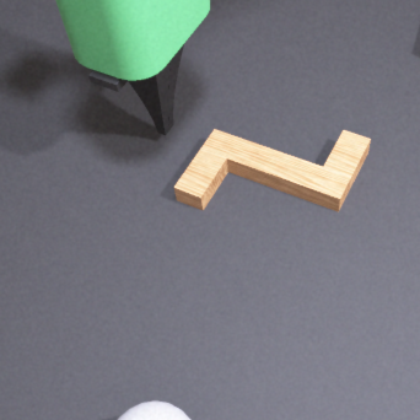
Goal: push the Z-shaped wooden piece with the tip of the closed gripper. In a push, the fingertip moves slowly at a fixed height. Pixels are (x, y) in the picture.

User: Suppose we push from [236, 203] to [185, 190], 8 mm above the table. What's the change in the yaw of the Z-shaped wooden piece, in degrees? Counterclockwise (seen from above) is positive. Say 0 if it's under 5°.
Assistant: -8
